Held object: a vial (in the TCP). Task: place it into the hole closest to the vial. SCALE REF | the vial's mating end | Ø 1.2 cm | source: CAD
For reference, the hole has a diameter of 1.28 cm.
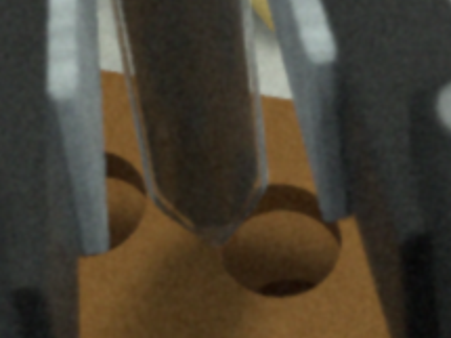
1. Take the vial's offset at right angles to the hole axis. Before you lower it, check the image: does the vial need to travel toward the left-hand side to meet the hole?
No
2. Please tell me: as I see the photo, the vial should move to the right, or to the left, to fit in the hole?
To the right
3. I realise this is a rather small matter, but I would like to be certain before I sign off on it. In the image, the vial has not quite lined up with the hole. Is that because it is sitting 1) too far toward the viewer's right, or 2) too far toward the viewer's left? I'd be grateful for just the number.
2
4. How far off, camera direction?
0.8 mm too far from the camera.
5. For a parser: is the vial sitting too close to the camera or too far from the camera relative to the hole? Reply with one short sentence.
It is too far from the camera.
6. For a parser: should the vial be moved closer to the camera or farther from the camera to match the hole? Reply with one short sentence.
It should be moved closer to the camera.
